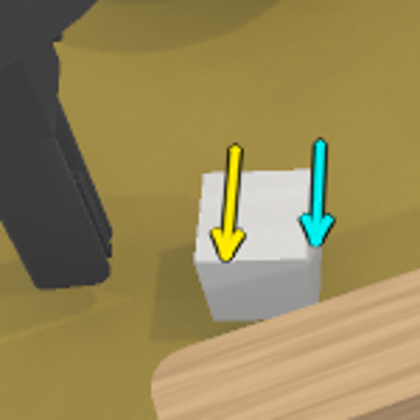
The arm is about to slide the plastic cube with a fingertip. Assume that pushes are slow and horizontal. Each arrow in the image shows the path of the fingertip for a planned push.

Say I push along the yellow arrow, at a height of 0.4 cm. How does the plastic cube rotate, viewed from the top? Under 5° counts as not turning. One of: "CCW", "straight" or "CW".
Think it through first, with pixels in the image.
The push goes from [235, 149] to [225, 255].
In the image, it goes mostly down.
The center of mass is at [261, 246]. Projected to the push's height, it's at [266, 264].
The push's line passes left of the center of mass.
Pushing down, left of the center of mass, turns it counterclockwise.
Answer: CCW
